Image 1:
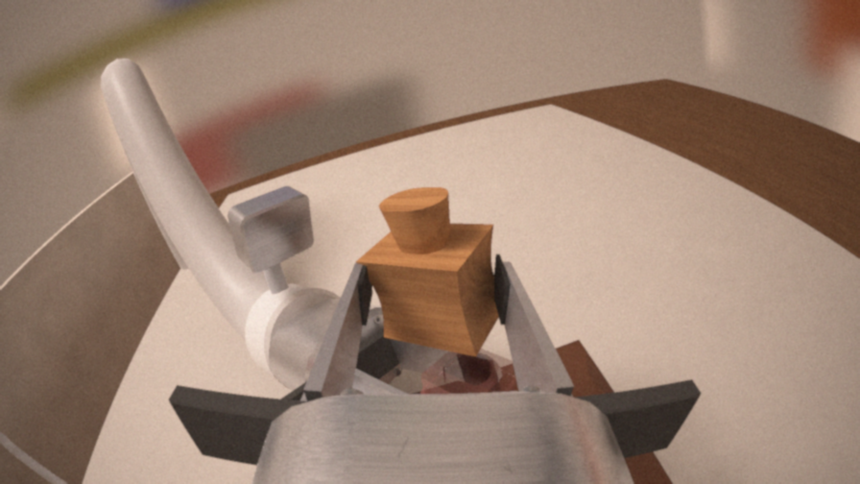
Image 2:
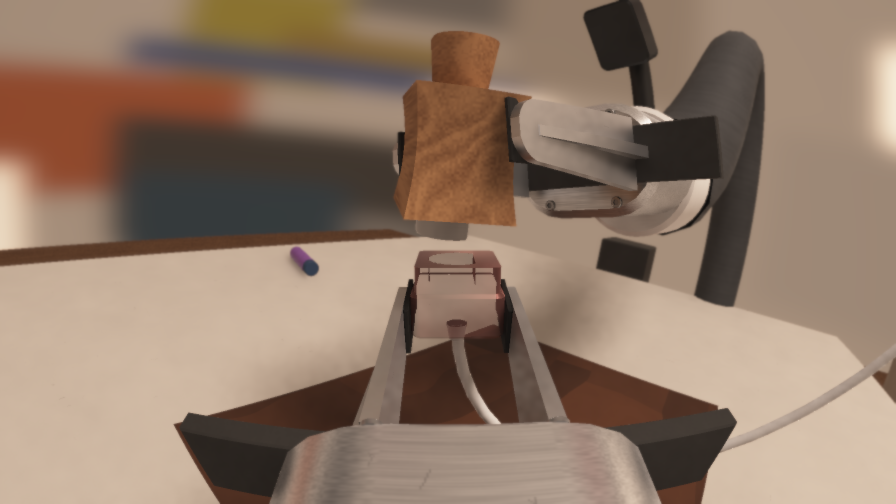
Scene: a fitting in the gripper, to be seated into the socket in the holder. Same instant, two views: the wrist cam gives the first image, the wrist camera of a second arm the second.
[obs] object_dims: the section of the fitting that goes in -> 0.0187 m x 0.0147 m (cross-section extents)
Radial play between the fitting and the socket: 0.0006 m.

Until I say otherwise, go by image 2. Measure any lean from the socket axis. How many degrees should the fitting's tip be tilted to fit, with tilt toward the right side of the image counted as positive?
6°
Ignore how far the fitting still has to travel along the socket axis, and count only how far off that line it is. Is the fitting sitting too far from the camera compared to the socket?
No
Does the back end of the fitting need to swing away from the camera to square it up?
Yes
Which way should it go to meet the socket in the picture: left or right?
Right
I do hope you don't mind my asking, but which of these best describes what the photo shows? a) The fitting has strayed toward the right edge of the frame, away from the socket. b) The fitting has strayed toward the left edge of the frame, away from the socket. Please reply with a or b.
b
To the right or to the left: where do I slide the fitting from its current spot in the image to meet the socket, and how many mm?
To the right, 4 mm
